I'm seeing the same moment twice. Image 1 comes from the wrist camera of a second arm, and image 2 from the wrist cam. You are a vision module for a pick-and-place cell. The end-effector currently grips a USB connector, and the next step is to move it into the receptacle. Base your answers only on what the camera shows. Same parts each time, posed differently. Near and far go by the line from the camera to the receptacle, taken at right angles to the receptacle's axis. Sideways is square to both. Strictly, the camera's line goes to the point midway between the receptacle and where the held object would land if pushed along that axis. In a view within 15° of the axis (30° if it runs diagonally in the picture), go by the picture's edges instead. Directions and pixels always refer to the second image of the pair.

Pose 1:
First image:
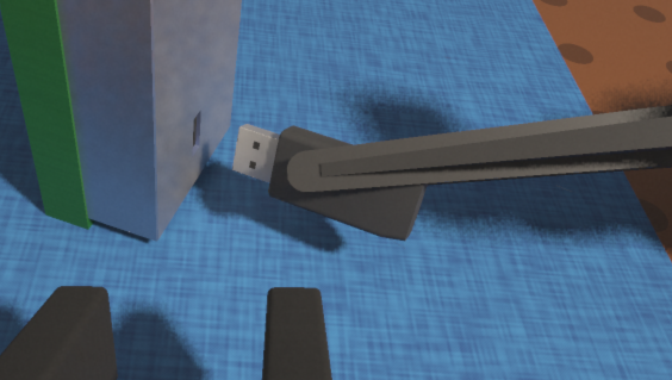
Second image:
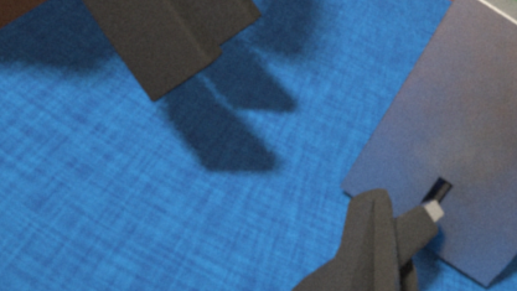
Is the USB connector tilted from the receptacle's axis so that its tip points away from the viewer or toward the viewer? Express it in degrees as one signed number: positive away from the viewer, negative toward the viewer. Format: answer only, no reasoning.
6.6
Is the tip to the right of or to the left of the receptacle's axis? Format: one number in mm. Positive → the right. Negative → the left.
0.1
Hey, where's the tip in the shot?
(422, 216)
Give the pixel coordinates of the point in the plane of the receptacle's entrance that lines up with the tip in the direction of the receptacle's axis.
(436, 195)
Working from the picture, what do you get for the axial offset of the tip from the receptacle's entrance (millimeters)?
12.0

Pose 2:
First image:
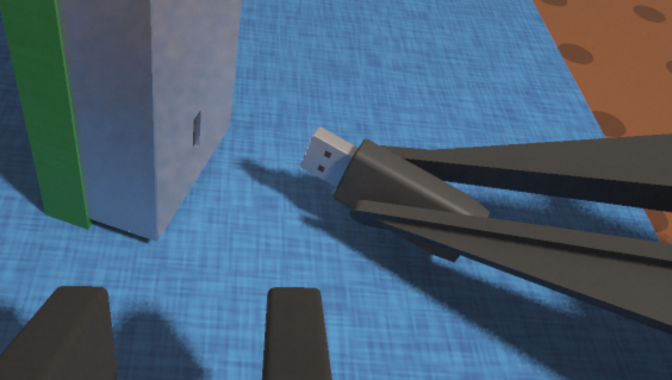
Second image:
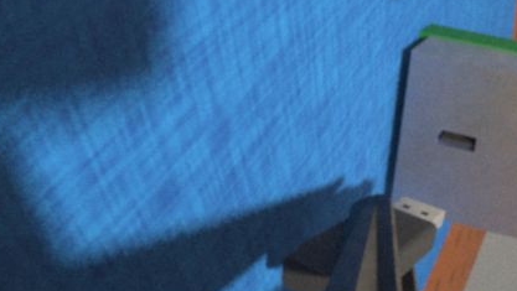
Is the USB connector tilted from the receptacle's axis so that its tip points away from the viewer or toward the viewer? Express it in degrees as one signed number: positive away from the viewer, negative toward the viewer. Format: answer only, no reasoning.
4.4
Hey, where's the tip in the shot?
(423, 210)
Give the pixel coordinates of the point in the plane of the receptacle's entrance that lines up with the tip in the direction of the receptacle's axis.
(452, 165)
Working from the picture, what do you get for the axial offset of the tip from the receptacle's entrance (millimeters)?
29.1
